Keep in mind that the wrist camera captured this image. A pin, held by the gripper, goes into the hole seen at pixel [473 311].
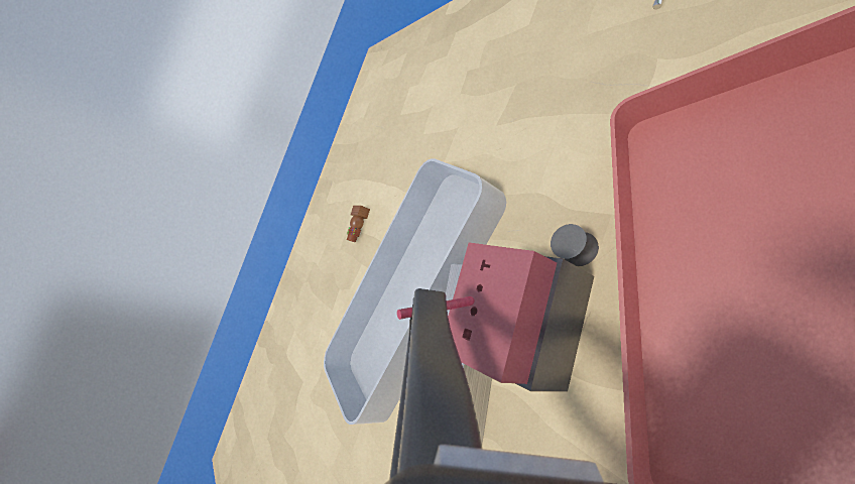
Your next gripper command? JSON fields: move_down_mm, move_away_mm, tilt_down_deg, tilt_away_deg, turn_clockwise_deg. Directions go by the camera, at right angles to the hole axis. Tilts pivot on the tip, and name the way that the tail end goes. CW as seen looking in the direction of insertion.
{"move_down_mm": 5.9, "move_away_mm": 3.0, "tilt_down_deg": -21, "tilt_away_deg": -11, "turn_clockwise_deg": 0}

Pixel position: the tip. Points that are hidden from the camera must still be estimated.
[473, 300]

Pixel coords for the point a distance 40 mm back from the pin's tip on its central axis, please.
[409, 312]

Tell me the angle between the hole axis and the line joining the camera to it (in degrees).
40°

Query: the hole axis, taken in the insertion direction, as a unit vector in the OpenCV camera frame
[0.72, 0.29, 0.63]

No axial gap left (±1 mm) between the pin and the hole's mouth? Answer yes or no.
No

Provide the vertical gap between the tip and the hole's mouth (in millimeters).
6 mm

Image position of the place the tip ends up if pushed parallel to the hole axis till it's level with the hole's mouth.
[479, 302]

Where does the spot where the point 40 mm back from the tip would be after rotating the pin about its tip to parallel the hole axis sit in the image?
[421, 285]

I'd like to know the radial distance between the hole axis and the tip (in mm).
7 mm
